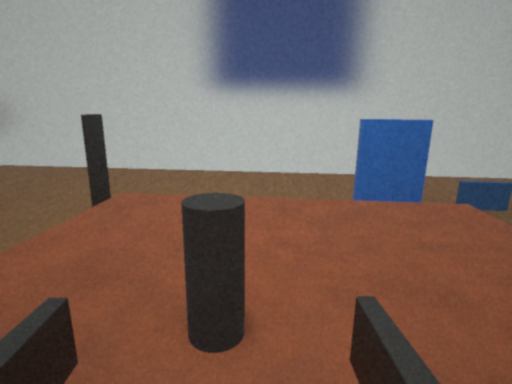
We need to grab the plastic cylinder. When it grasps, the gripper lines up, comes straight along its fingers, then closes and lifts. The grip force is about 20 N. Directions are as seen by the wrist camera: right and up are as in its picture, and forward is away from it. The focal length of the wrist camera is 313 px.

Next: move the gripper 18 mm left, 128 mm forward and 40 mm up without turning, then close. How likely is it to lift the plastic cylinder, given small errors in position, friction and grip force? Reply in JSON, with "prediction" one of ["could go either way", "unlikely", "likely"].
{"prediction": "could go either way"}

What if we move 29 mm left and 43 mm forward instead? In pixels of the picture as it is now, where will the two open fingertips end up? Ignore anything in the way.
(63, 287) and (256, 287)

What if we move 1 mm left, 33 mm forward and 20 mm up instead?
(117, 246) and (324, 246)

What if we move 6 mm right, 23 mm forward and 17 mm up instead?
(125, 259) and (349, 258)

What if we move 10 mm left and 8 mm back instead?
(21, 344) and (326, 341)

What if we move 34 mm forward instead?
(122, 294) and (326, 293)
